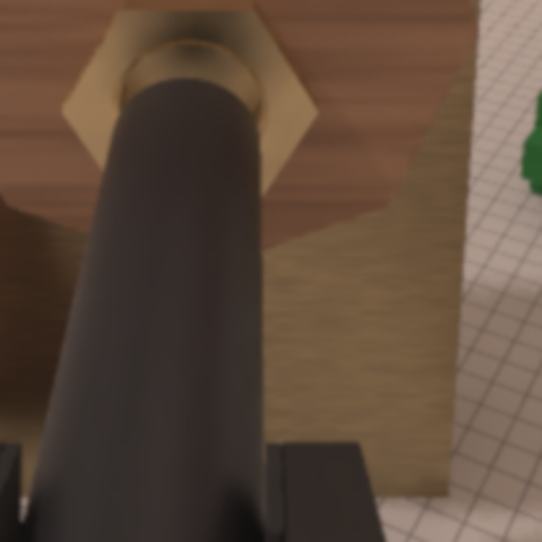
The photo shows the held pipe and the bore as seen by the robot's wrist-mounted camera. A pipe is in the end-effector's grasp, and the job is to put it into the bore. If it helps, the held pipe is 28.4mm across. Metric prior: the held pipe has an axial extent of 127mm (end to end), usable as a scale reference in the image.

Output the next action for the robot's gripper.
It's lined up and straight, so guide it straight in.
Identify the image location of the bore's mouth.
(190, 112)
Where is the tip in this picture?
(186, 144)
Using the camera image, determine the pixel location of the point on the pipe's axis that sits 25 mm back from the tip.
(178, 221)
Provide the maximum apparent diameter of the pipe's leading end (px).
149
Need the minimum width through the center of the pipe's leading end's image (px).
131
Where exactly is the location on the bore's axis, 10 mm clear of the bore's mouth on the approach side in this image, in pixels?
(187, 137)
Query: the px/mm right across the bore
5.0
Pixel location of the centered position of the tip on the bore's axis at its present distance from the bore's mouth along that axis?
(186, 145)
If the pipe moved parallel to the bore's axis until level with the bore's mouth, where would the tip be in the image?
(190, 111)
